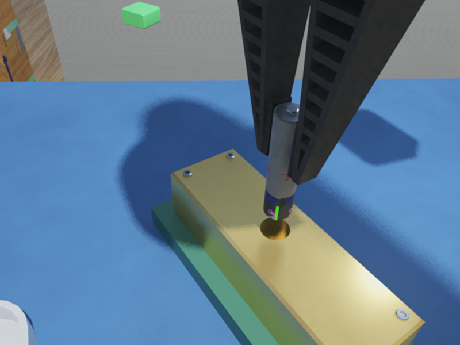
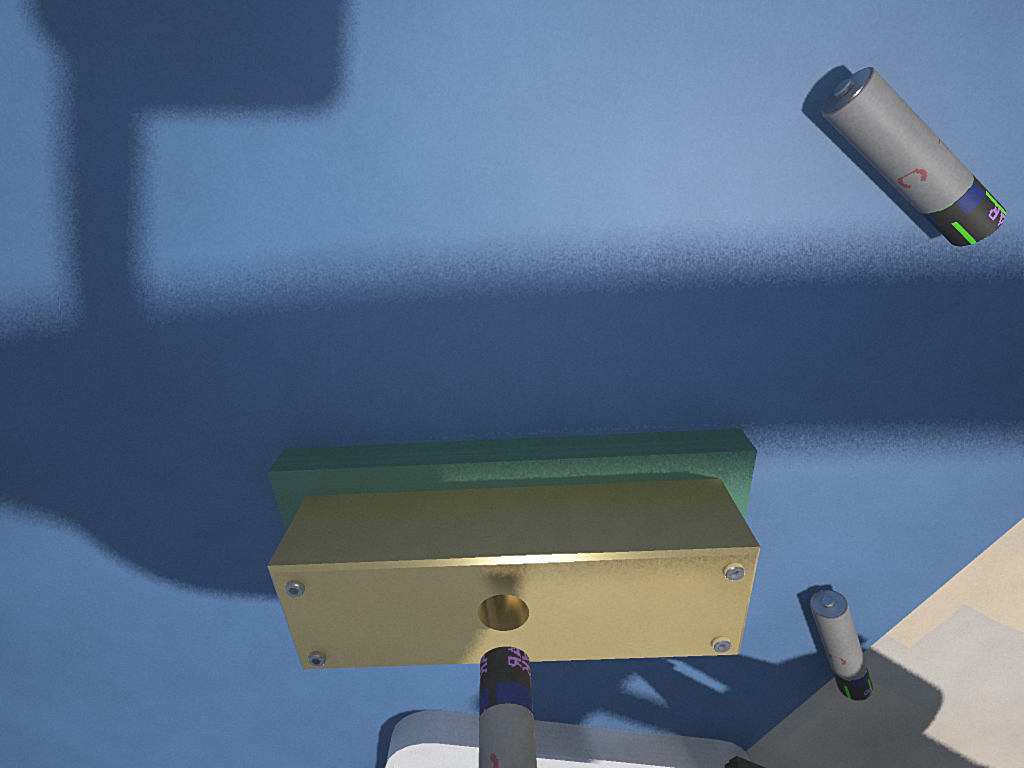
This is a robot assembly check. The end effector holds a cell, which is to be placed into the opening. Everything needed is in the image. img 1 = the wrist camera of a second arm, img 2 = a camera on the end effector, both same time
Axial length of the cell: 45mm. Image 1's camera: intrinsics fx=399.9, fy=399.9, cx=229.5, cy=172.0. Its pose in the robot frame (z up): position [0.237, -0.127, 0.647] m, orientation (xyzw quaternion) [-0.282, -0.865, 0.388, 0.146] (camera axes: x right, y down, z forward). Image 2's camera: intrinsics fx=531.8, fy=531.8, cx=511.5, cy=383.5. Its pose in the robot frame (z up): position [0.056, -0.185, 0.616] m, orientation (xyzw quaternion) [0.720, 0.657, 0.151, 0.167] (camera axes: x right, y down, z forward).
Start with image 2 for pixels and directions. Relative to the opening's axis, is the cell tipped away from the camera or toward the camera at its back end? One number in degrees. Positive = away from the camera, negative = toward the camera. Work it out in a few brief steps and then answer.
If it were straight, the cell would be seen about 54° from end-on
It's seen about 56° from end-on
Its back end leans 56 - 54 = 2° away from the camera, so its tip points toward the camera
So: 2

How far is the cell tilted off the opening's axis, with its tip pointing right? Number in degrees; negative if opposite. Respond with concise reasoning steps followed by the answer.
Tip at [504, 660]
10 mm back along its center line: [506, 708]
If it were straight, that would be at [504, 707]
The difference has a component of 2.1 px right
At about 5.11 px/mm, that's 2.1 / 5.11 = 0.4 mm
Its back end leans asin(0.4 / 10) = 2° that way, so its tip points left
So: -2

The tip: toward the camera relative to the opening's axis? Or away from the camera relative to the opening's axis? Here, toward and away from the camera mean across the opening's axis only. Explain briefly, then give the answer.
Image 2: tip at [504, 660], opening at [503, 613]
Image 1: tip at [277, 209], opening at [275, 228]
Let g be the gap along the axis, d the offset away from image 2's camera, and s the offset to the right in image 2
s ≈ 0.4 mm
In image 2 it looks 9.3 mm out along the axis: 0.76 g + 0.65 d = 9.3
In image 1 it looks 7.0 mm out along the axis: 0.67 g - 0.5 d - 0.55 s = 7.0
Solving: g = 11.5 mm, d = 0.9 mm
So: away
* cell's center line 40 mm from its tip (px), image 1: [290, 122]
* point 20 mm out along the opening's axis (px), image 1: [281, 191]
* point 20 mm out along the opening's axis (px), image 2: [502, 696]
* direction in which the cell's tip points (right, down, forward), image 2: [-0.04, -0.48, 0.88]
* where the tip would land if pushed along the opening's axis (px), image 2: [505, 615]
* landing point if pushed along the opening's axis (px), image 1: [274, 230]
